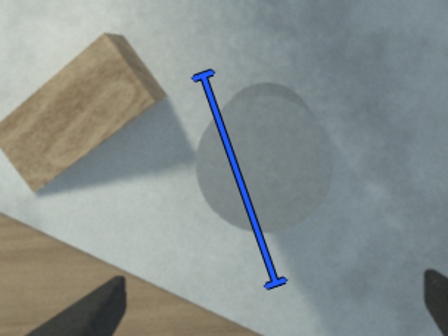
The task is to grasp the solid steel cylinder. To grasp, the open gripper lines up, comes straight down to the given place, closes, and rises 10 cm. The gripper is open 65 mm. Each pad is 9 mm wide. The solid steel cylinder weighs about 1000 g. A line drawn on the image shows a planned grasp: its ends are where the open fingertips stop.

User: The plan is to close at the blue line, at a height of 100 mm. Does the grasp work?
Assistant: No.
